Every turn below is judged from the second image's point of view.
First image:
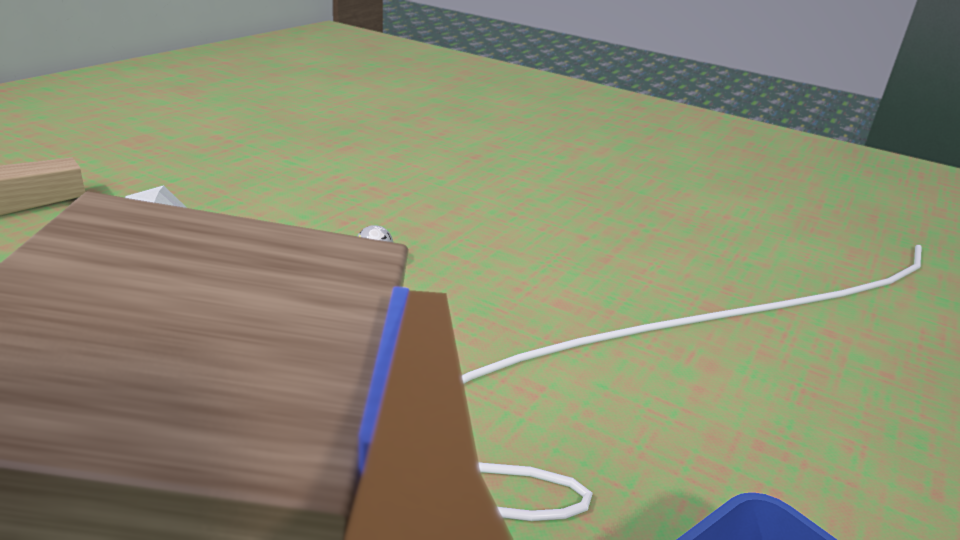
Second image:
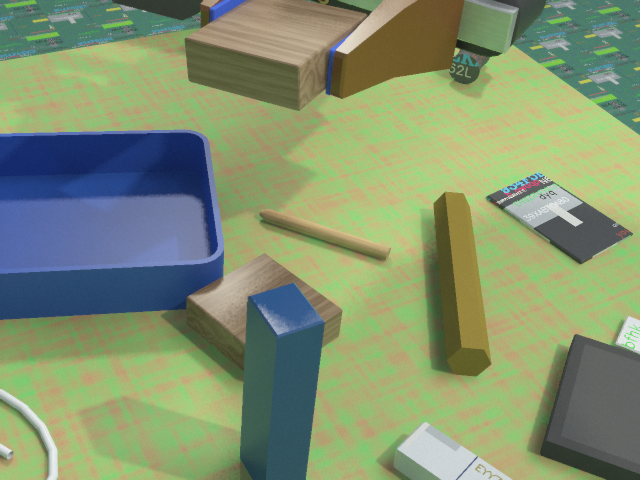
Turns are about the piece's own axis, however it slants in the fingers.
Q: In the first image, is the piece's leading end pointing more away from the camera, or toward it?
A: away

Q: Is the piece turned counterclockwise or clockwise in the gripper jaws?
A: counterclockwise

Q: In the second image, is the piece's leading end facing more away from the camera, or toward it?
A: toward
